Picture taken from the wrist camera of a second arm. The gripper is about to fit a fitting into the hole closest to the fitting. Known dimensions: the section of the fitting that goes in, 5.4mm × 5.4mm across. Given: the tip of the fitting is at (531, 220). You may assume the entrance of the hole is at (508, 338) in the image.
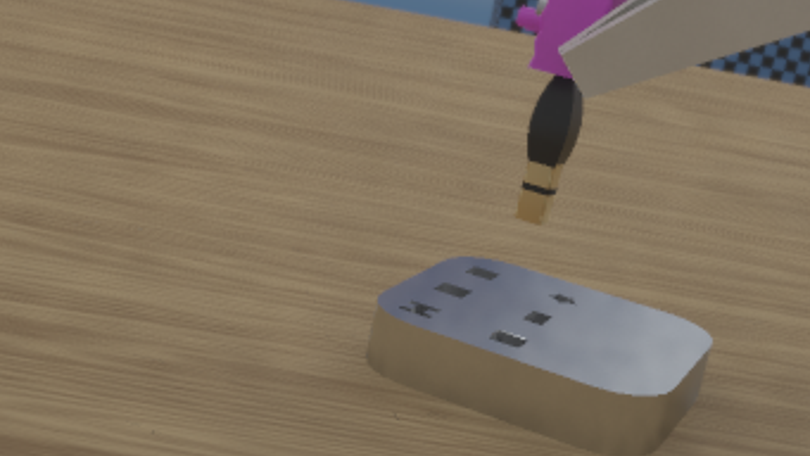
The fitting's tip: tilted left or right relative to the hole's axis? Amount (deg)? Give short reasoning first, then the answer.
Tip at (531, 220)
30 mm back along its center line: (571, 61)
If it were straight, that would be at (566, 62)
The difference has a component of 4.7 px right
At about 5.59 px/mm, that's 4.7 / 5.59 = 0.8 mm
Its top leans asin(0.8 / 30) = 2° that way, so its tip points left
Final answer: 2° left
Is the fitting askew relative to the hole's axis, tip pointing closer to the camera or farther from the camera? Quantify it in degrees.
5° closer
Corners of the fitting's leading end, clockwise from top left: (512, 217), (522, 215), (549, 223), (540, 225)
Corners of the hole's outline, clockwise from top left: (487, 337), (499, 329), (529, 339), (518, 348)
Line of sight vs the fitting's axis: 81°
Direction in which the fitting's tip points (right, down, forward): [-0.23, 0.96, 0.18]
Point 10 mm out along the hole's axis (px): (519, 289)
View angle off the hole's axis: 71°
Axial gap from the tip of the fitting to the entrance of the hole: 23.8 mm
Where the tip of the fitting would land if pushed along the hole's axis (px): (504, 339)
